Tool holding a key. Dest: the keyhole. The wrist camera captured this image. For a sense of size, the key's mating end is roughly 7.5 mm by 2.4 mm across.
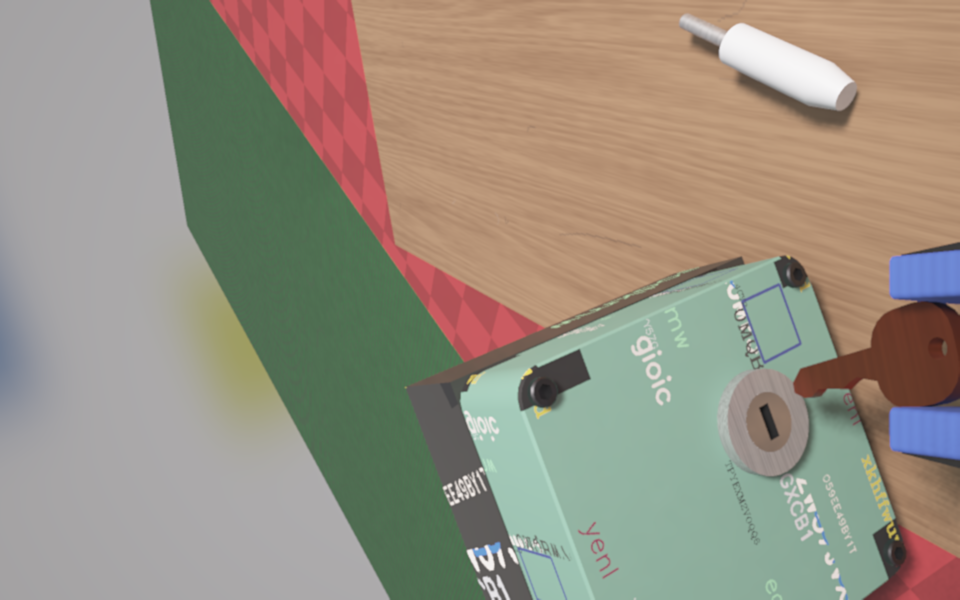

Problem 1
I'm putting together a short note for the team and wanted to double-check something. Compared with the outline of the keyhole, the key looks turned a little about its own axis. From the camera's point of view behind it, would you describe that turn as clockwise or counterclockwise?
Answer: Clockwise
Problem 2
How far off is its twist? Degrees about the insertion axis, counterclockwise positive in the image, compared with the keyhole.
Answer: -22
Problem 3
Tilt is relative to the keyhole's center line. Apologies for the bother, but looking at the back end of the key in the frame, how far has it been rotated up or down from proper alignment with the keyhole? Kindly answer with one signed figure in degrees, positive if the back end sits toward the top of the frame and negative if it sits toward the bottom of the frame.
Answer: +8°
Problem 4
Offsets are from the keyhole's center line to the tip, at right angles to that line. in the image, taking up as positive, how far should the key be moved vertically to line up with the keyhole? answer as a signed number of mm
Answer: -7.3 mm
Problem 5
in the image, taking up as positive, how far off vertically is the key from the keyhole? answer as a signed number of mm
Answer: +7.3 mm
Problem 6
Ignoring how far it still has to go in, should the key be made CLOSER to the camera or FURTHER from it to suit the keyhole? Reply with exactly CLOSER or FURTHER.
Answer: CLOSER
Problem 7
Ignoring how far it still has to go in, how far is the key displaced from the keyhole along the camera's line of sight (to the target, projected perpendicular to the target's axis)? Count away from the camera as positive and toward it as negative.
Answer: +1.9 mm
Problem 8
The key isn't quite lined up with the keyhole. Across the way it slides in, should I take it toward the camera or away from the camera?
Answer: toward
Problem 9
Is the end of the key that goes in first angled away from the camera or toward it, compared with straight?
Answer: away
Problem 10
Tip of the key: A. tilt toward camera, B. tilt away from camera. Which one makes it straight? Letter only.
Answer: A
